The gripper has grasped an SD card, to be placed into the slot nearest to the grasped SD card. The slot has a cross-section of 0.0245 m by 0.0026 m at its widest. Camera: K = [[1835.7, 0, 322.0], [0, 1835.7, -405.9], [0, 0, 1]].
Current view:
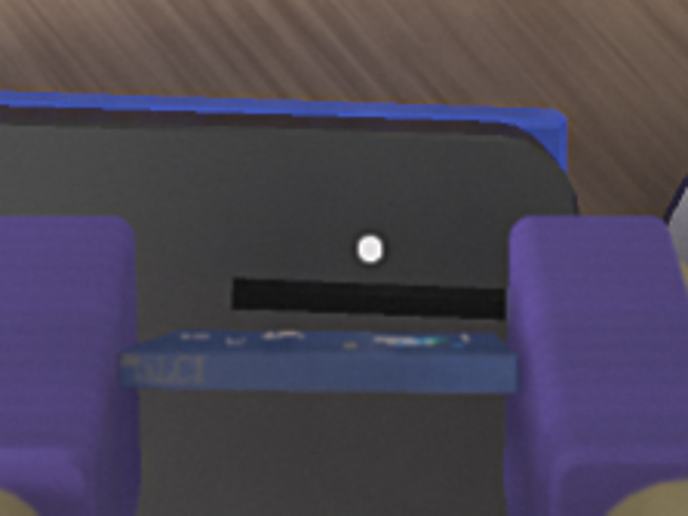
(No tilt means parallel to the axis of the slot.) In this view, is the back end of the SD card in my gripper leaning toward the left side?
No

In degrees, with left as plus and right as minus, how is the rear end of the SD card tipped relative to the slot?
-2°

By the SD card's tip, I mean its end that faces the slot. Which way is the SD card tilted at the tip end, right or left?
Left

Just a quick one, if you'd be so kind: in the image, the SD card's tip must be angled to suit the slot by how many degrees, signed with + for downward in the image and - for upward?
-6°

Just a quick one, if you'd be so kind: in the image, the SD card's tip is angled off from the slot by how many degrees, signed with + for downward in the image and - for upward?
+6°

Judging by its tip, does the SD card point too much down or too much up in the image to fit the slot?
down

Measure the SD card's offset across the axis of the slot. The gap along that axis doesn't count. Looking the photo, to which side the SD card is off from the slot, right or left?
Left

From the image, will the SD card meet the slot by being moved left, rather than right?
No
